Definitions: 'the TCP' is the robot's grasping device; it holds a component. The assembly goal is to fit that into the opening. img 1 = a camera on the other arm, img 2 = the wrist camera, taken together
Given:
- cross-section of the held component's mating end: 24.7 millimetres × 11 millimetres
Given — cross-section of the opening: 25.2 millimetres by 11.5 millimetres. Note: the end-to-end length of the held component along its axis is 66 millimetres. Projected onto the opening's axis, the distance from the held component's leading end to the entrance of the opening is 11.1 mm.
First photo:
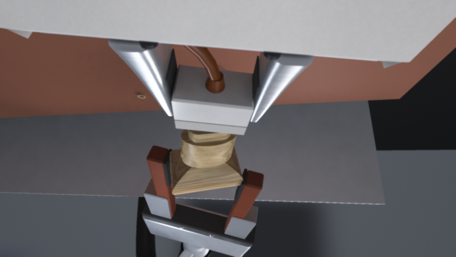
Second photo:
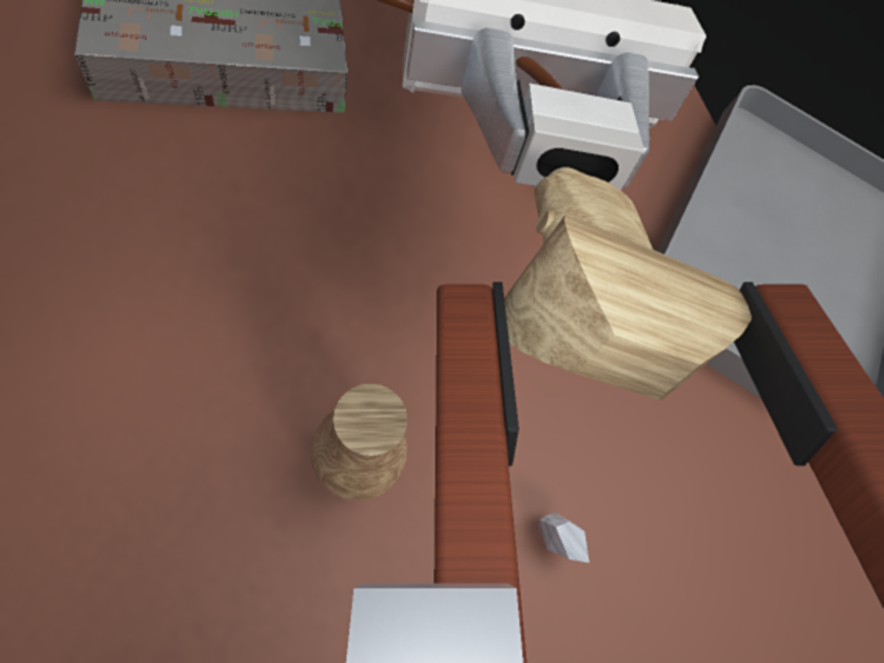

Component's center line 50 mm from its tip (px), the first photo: [205, 168]
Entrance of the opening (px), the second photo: [577, 167]
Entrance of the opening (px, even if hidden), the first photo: [211, 115]
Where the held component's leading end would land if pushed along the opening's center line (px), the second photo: [577, 167]

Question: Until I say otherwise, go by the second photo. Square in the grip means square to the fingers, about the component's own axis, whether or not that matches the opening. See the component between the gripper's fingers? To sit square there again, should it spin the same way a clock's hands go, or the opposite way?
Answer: It should spin the opposite way to a clock's hands, by 24.6°.

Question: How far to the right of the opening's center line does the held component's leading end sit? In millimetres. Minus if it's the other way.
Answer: 0
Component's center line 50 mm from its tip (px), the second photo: [620, 314]
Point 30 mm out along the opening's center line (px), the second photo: [590, 241]
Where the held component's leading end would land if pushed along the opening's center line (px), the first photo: [211, 115]

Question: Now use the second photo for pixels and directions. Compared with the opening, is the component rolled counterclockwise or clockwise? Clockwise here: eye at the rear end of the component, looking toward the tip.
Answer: Clockwise

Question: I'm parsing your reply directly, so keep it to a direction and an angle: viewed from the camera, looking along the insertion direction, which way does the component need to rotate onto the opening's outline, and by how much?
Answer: counterclockwise 13.8°
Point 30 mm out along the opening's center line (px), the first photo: [209, 140]
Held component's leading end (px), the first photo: [210, 125]
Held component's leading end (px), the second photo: [582, 192]

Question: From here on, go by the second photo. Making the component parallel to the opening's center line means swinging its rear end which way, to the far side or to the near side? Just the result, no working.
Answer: Far side

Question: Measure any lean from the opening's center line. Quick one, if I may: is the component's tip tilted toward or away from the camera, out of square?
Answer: Away
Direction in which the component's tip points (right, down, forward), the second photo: [0.00, -0.72, 0.69]

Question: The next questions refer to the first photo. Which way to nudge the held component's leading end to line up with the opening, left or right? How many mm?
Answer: 0 mm
